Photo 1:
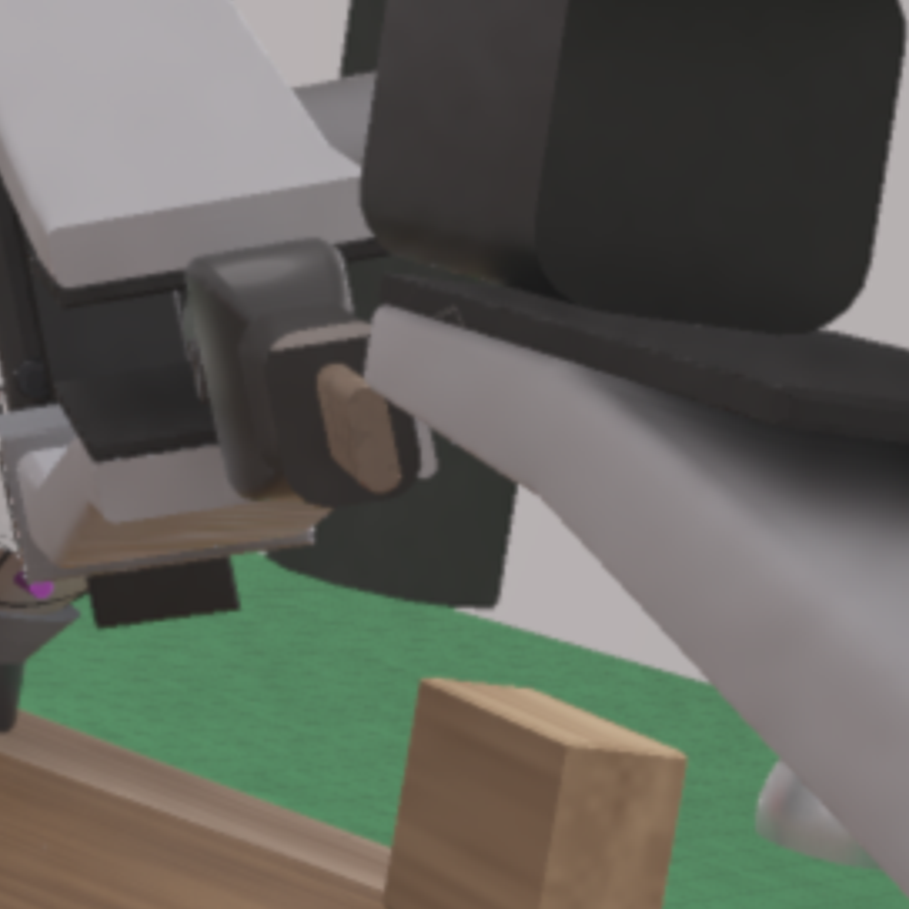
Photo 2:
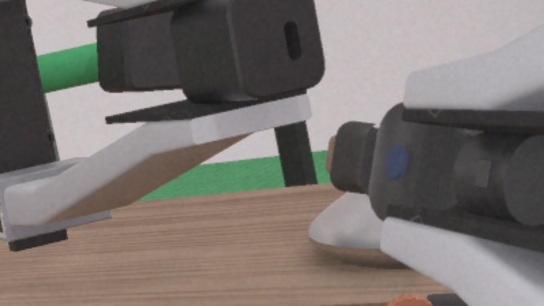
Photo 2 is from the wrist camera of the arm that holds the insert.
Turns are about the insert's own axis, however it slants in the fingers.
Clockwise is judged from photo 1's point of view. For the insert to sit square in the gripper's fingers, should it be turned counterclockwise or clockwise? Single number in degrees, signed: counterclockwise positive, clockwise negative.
0

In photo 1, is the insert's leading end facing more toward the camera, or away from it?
Toward
